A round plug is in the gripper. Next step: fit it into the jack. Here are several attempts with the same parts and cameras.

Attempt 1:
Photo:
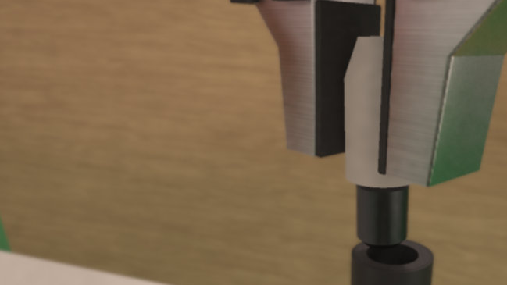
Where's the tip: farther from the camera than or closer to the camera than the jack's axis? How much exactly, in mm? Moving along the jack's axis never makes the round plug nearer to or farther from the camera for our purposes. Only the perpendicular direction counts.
Closer, 1 mm

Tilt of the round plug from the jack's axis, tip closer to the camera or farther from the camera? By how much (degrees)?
Farther, 1 deg

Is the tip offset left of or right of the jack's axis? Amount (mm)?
Left, 2 mm
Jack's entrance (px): (392, 253)
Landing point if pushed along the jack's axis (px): (381, 254)

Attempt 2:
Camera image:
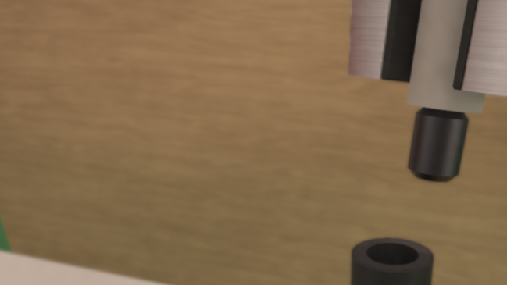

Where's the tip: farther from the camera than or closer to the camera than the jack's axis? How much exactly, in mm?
Farther, 3 mm

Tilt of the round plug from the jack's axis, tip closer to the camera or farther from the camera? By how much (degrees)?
Closer, 4 deg

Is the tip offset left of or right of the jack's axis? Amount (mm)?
Right, 7 mm
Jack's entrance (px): (392, 253)
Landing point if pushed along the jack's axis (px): (425, 249)

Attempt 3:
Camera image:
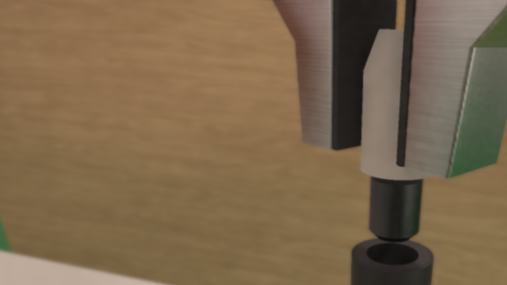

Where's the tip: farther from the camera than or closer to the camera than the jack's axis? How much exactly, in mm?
0 mm

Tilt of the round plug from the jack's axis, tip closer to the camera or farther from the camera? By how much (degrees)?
0 deg

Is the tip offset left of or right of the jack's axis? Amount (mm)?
0 mm
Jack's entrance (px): (392, 253)
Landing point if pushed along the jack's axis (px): (392, 253)

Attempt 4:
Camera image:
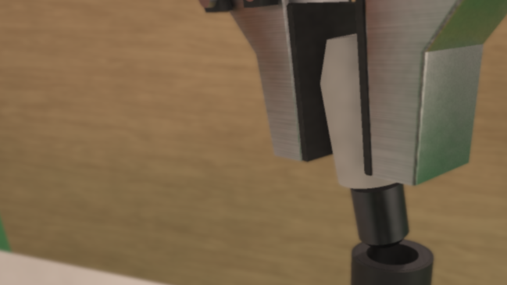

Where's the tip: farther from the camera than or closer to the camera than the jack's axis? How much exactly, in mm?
Closer, 2 mm

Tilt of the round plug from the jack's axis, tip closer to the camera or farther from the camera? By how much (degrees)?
Farther, 3 deg

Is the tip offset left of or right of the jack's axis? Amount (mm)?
Left, 2 mm
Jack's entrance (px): (392, 253)
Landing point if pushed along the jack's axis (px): (384, 256)

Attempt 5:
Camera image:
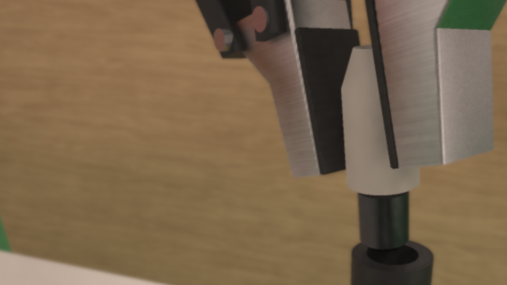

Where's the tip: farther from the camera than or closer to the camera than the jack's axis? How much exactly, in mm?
Farther, 1 mm

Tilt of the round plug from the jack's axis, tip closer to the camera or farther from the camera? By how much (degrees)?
Farther, 4 deg

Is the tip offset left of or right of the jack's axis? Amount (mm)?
Left, 2 mm
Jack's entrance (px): (392, 253)
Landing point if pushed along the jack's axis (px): (384, 250)
